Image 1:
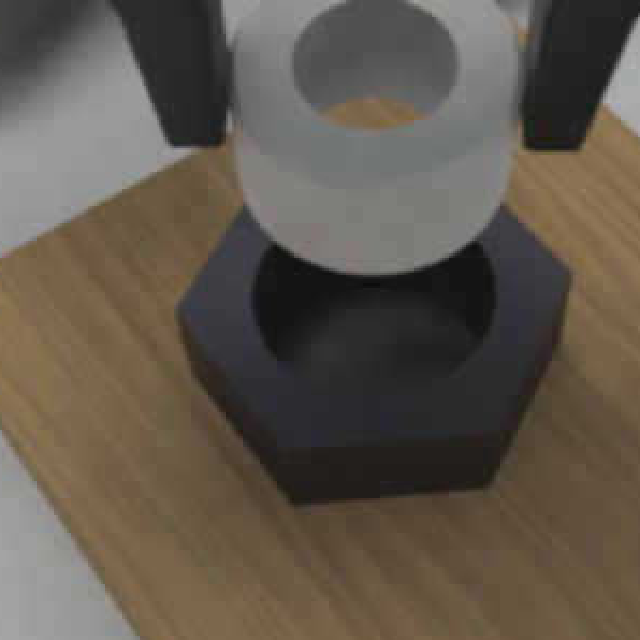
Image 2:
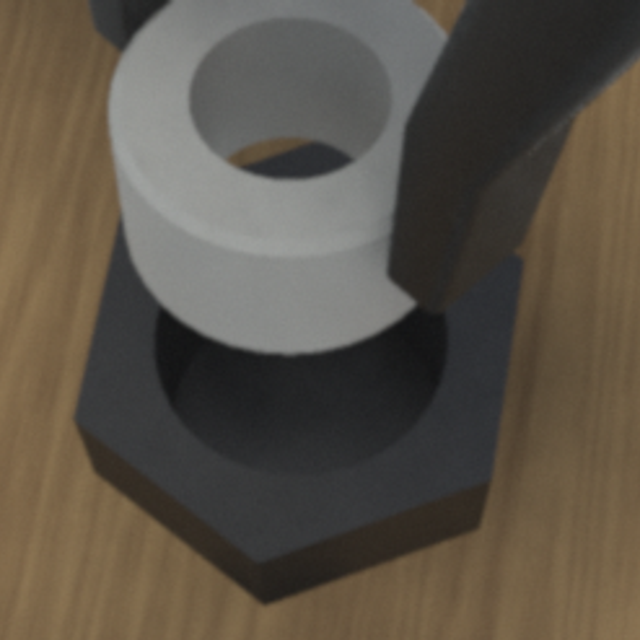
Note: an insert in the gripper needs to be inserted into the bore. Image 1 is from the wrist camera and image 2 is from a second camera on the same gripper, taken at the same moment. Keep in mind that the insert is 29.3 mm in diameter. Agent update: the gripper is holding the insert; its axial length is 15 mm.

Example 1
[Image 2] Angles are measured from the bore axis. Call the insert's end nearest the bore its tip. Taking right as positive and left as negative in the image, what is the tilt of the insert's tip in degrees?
-2°
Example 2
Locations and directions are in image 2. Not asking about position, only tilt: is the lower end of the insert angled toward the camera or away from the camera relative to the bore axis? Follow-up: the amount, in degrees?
Toward, 5°
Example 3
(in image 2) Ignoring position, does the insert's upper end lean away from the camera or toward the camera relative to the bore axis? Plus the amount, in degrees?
Away, 5°
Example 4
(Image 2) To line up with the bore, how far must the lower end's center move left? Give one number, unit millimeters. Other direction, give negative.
-0.4
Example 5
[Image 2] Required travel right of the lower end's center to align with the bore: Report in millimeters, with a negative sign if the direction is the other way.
0.4
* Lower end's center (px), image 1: (373, 158)
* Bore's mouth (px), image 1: (373, 292)
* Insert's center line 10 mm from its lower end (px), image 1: (374, 94)
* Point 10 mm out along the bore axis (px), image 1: (371, 239)
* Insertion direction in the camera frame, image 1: [0.05, 0.45, 0.89]
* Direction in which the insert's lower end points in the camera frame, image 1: [0.02, 0.37, 0.93]
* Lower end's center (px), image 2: (289, 211)
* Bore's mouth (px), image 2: (300, 338)
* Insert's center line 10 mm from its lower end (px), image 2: (289, 135)
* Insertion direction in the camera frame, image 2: [0.06, 0.28, 0.96]
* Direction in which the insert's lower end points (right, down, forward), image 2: [0.02, 0.37, 0.93]
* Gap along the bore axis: 23.3 mm
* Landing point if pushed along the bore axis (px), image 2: (296, 336)
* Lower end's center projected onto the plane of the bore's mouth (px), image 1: (377, 291)
